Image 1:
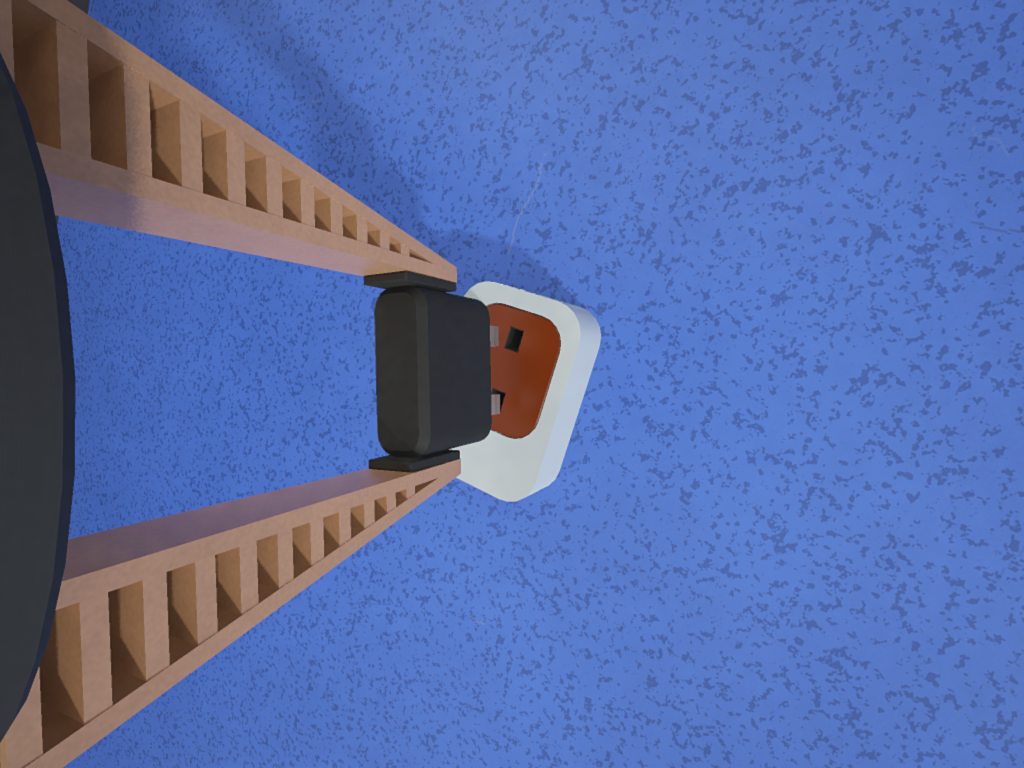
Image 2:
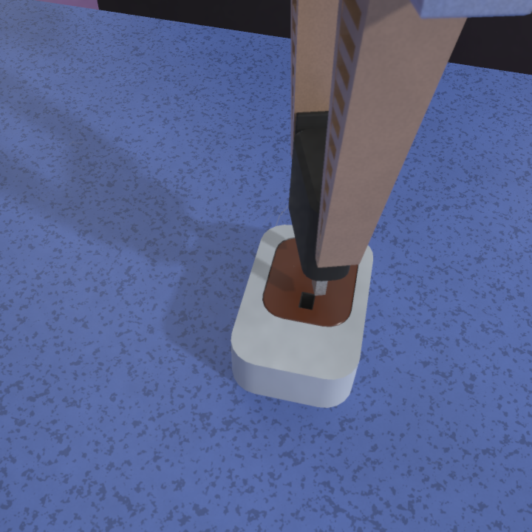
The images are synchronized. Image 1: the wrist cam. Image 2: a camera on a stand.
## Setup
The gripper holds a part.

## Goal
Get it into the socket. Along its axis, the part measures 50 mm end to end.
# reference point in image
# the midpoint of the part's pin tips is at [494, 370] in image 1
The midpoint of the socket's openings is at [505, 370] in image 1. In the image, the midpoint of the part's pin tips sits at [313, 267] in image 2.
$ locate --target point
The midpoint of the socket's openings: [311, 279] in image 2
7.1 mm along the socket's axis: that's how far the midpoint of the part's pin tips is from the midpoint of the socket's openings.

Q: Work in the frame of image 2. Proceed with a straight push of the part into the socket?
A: Not yet. Roll the part 20° clockwise, as seen from its tail end. Then guide it straight in.
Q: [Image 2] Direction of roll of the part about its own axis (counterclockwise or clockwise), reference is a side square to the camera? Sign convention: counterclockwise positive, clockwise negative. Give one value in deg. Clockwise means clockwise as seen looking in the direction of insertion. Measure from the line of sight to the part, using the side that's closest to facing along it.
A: 16
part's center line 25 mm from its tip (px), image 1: [452, 371]
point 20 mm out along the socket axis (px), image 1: [474, 371]
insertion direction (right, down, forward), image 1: [0.46, -0.04, 0.89]
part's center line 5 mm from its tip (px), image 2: [314, 258]
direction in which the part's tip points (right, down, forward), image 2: [-0.03, 0.65, 0.76]
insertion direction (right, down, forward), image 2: [-0.02, 0.65, 0.76]
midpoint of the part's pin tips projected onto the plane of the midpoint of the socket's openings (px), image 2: [311, 278]
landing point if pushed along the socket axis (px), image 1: [504, 370]
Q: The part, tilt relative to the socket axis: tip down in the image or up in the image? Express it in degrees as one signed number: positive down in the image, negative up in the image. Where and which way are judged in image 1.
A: 0
